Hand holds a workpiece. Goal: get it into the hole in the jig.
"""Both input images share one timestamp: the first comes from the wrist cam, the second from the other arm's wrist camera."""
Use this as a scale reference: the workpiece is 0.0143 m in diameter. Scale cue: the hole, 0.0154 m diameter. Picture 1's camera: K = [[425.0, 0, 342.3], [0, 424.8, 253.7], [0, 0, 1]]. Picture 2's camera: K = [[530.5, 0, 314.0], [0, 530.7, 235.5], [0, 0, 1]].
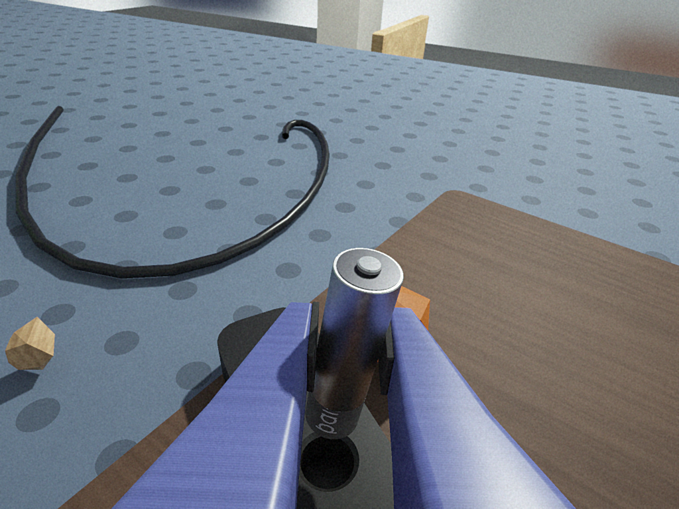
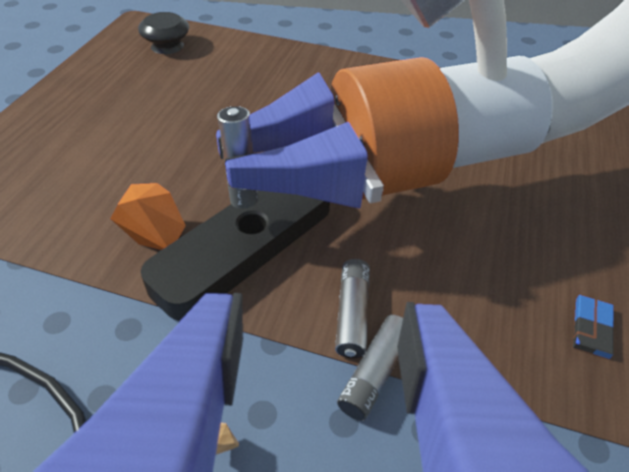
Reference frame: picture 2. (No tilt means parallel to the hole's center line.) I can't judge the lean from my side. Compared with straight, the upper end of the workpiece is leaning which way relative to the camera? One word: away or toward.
away

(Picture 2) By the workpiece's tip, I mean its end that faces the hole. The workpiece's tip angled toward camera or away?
toward

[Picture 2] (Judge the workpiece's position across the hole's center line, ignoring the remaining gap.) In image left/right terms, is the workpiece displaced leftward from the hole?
Yes
